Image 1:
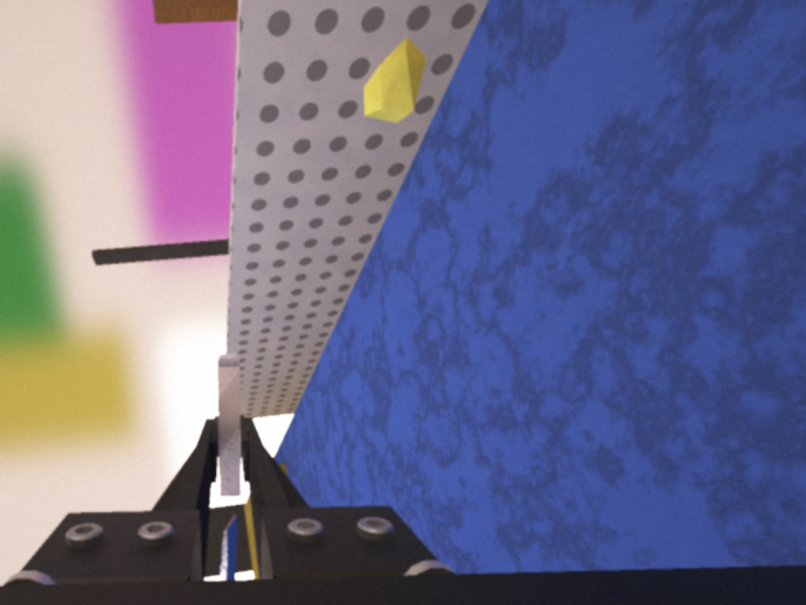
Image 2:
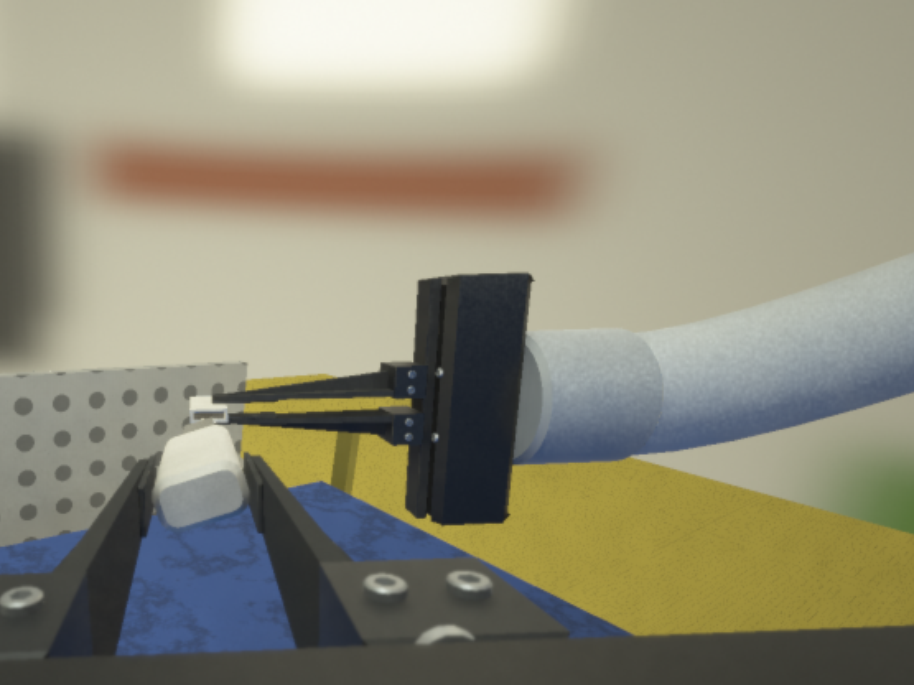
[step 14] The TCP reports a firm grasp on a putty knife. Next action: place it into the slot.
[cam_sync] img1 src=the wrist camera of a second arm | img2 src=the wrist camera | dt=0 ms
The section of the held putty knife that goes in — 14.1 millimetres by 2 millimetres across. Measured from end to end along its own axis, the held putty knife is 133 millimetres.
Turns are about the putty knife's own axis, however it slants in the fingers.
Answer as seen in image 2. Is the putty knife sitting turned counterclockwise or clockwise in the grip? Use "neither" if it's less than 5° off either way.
Counterclockwise
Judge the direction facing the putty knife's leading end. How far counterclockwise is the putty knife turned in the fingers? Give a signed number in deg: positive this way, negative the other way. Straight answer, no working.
-16
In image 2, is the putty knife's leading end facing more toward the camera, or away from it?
Away
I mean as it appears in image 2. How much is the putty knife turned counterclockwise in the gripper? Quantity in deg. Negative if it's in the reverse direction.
16
